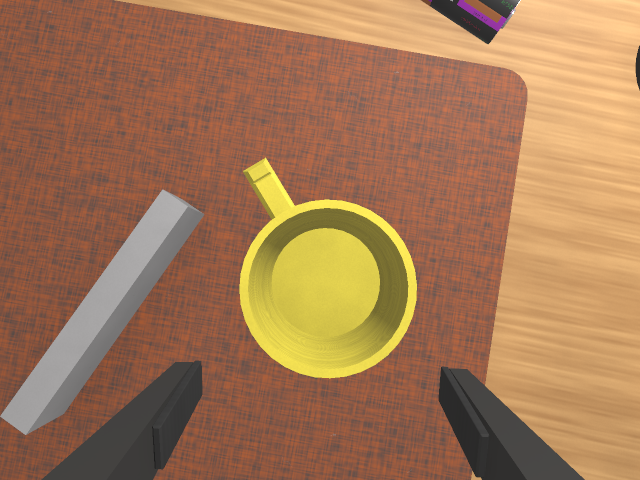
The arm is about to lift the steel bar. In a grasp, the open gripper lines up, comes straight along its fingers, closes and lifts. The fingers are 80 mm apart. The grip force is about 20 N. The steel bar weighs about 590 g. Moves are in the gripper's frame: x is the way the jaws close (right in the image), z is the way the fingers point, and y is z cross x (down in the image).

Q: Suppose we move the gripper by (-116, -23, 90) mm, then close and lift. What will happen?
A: It swings in the fingers, since they grip too far from its center of mass.

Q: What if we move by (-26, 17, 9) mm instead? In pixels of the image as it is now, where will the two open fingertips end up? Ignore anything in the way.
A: (141, 406) and (359, 411)

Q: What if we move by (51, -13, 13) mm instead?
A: (353, 329) and (574, 335)

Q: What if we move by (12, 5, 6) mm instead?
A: (240, 382) and (466, 388)
